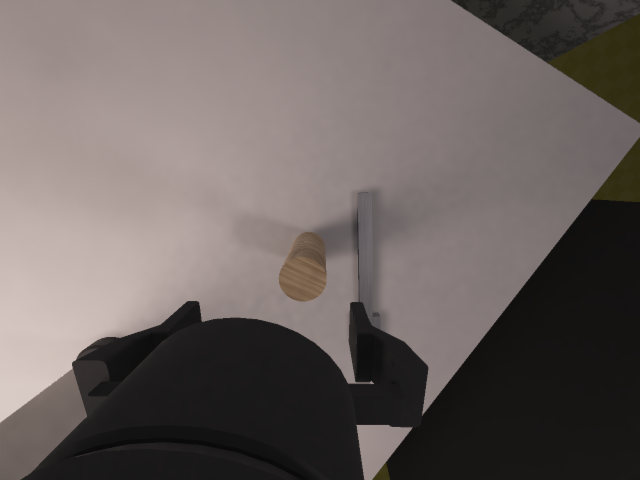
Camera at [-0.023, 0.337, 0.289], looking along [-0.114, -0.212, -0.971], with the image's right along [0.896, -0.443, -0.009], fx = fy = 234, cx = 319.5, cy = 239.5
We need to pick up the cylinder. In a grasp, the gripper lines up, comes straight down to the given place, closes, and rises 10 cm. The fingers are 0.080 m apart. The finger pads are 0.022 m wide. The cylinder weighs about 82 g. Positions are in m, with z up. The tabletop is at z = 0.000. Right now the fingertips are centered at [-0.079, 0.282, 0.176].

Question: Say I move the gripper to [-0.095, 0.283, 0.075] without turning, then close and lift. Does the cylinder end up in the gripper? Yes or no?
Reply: No
